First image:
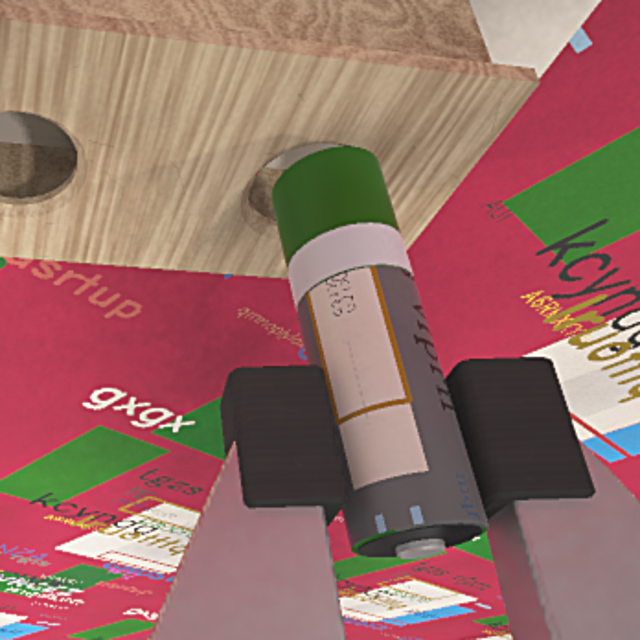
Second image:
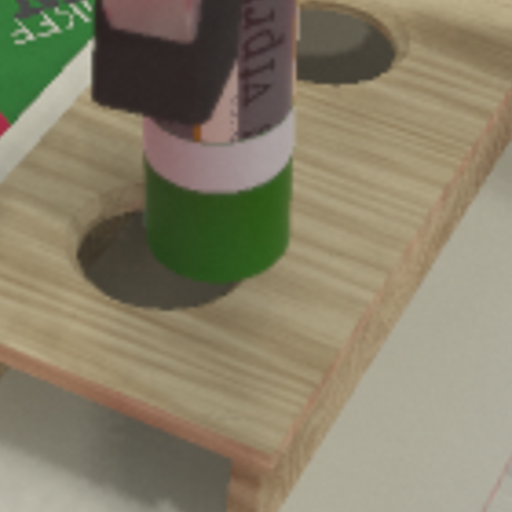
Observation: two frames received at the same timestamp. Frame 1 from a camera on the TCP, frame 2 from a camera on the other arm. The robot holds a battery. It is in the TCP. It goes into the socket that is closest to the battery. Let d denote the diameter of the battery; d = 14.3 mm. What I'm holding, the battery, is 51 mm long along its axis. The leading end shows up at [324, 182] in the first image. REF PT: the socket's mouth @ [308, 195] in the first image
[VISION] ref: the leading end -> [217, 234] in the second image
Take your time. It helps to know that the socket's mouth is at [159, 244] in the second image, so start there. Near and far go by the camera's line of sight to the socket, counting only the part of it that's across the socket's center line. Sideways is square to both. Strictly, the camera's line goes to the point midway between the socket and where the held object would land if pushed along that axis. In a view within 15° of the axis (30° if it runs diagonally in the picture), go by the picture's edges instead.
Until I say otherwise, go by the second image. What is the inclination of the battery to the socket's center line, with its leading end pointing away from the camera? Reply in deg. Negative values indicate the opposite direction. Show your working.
Leading end at [217, 234]
10 mm back along its center line: [217, 159]
If it were straight, that would be at [225, 156]
The difference has a component of 3.4 px closer to the camera
At about 6.59 px/mm, that's 3.4 / 6.59 = 0.5 mm
Its rear end leans asin(0.5 / 10) = 3° that way, so its leading end points farther from the camera
So: 3
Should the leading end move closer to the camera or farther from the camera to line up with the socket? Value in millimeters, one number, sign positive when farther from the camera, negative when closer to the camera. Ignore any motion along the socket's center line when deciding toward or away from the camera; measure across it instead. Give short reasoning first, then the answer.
The second image: leading end at [217, 234], socket at [159, 244]
The first image: leading end at [324, 182], socket at [308, 195]
Let g be the gap along the axis, d the offset away from the second image's camera, and s the offset to the right in the second image
s ≈ 5.7 mm
In the second image it looks 1.4 mm out along the axis: 0.75 g + 0.67 d - 0.01 s = 1.4
In the first image it looks 2.2 mm across the axis (right is positive): -0.99 d + 0.14 s = 2.2
Solving: g = 3.2 mm, d = -1.4 mm
So: 1.4
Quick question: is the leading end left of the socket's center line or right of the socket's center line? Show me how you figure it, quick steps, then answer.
Leading end at [217, 234], socket at [159, 244]
Gap along the axis ≈ 3.3 mm
Pushed straight in, it lands at [215, 259]
Its miss has a component of 56.6 px right
Scale that way ≈ 9.97 px/mm
Offset = 56.6 / 9.97 = 5.7 mm
So: Right
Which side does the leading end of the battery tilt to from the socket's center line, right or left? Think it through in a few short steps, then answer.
Leading end at [217, 234]
10 mm back along its center line: [217, 159]
If it were straight, that would be at [225, 156]
The difference has a component of 7.8 px left
At about 10.47 px/mm, that's 7.8 / 10.47 = 0.7 mm
Its rear end leans asin(0.7 / 10) = 4° that way, so its leading end points right
So: Right
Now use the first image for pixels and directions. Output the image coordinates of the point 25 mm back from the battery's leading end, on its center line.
[366, 344]
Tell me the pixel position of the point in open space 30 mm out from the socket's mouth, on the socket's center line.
[344, 375]
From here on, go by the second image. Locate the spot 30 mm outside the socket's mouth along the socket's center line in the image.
[179, 0]
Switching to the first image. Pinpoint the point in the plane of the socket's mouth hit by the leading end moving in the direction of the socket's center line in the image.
[320, 164]
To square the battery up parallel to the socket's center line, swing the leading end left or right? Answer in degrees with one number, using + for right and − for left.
2
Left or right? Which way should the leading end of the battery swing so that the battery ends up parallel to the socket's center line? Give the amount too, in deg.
2° right
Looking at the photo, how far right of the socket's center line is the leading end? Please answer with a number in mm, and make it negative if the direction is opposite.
2.3
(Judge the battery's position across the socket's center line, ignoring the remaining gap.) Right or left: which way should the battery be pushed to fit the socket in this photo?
It should be pushed to the left.
